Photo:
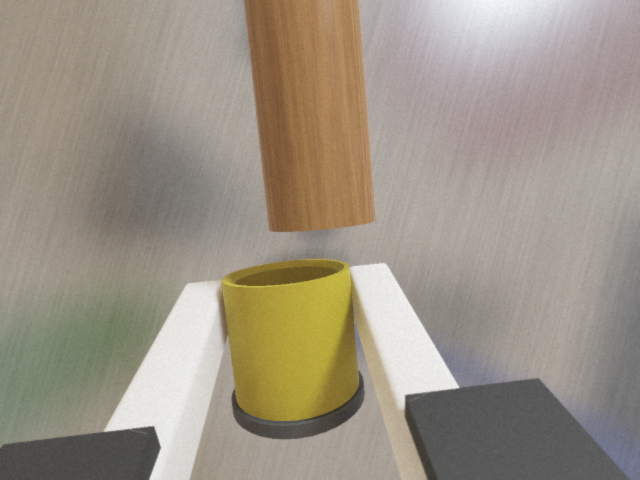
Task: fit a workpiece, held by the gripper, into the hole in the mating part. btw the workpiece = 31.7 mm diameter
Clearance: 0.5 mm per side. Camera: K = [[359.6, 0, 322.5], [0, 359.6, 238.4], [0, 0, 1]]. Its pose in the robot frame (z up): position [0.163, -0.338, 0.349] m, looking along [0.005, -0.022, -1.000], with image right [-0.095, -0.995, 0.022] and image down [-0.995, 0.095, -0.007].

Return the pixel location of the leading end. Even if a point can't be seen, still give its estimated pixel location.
(322, 225)
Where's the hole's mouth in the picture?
(286, 271)
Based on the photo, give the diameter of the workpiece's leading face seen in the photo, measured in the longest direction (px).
108
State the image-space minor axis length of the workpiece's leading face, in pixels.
8
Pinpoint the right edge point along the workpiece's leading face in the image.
(374, 219)
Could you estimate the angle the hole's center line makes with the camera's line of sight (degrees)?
79
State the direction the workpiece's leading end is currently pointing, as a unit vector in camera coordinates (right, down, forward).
[0.09, 0.99, 0.11]
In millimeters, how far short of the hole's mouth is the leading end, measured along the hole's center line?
13.8 mm
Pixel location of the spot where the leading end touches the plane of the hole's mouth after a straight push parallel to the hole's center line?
(326, 270)
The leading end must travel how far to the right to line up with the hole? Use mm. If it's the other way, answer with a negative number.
-12.3
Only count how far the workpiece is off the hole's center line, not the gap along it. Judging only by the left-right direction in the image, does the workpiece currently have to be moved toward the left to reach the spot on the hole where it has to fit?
Yes
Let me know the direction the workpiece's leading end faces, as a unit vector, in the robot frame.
[-0.99, 0.00, -0.12]
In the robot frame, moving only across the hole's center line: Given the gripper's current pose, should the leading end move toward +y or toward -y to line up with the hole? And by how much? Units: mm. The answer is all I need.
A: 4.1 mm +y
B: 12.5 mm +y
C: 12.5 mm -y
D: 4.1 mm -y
B
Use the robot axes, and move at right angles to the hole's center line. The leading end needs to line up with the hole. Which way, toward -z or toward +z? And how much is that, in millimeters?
5.4 mm -z
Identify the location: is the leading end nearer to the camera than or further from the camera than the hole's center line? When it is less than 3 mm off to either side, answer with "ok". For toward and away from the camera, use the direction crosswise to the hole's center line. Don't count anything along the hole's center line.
Nearer
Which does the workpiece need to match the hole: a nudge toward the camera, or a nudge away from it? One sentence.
It needs a nudge away from the camera.
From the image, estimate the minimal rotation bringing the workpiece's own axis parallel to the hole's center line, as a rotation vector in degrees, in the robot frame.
[0, 0, 0]
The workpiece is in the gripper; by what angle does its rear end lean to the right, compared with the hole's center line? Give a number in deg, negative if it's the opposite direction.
0
